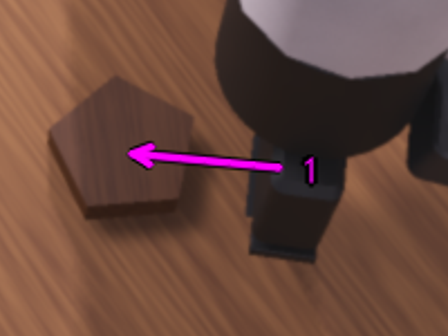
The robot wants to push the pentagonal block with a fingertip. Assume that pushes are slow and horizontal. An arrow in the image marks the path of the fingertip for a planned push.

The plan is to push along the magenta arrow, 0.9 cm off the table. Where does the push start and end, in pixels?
From [278, 167] to [132, 153]

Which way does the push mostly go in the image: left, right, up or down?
left

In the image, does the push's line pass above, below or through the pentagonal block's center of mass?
Through it

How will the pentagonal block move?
It slides along with almost no turn.
